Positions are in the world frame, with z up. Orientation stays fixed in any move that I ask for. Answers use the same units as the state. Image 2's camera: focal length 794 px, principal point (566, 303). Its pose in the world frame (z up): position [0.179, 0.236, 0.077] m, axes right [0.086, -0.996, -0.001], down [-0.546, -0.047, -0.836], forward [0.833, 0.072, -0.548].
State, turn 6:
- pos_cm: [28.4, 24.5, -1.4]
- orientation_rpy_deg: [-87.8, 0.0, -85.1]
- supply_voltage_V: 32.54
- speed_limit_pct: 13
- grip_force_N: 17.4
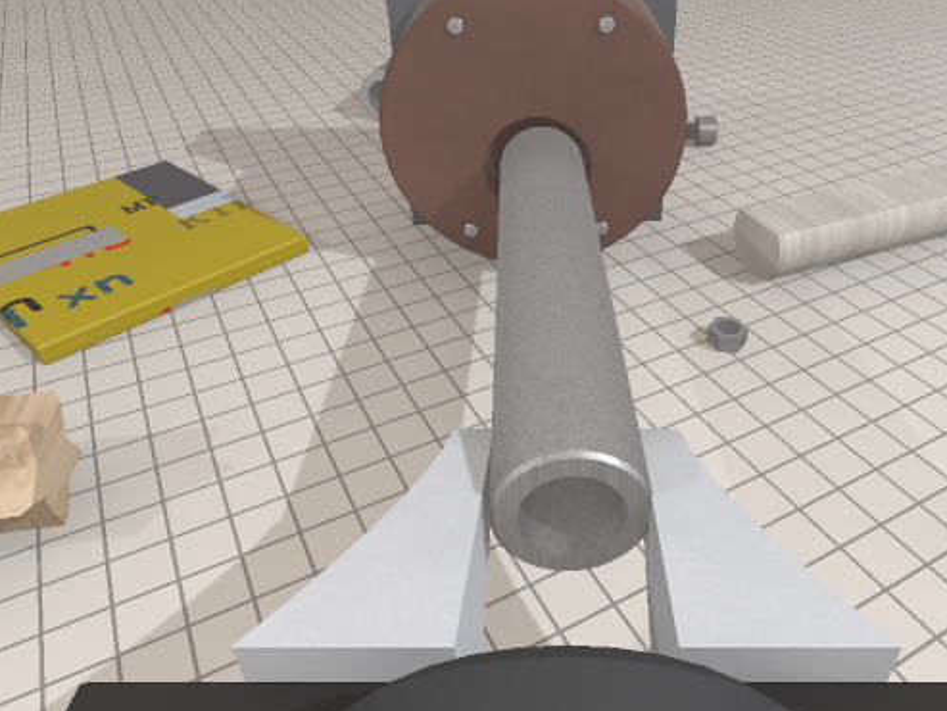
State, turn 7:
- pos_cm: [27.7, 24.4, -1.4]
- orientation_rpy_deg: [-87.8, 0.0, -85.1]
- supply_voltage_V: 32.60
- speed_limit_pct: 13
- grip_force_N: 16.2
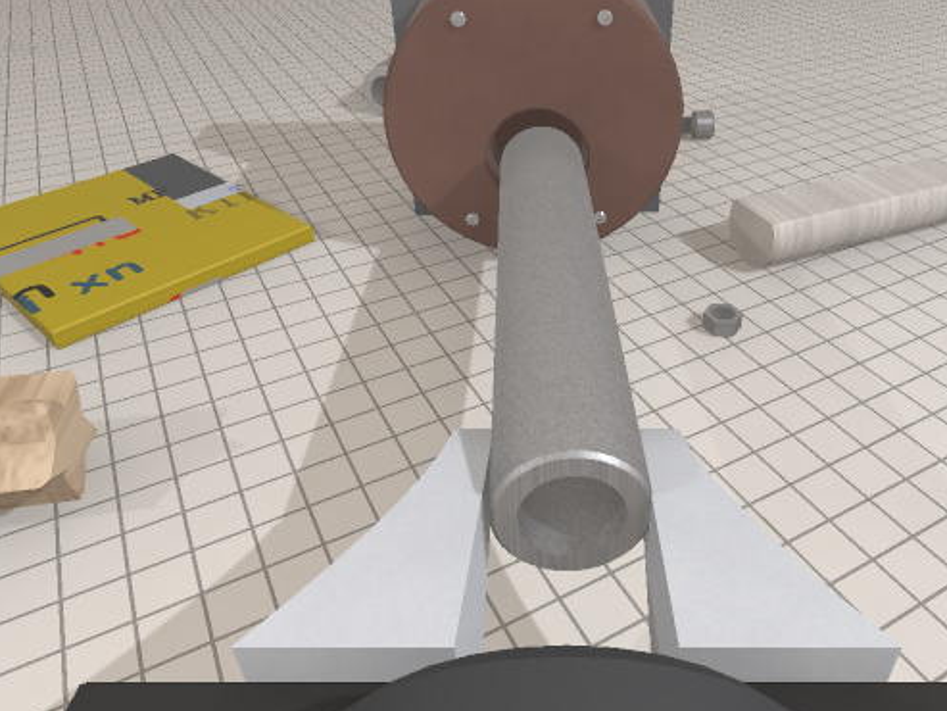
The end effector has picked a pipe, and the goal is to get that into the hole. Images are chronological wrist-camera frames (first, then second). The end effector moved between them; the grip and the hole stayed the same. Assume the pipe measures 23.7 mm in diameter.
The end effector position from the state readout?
[27.7, 24.4, -1.4]
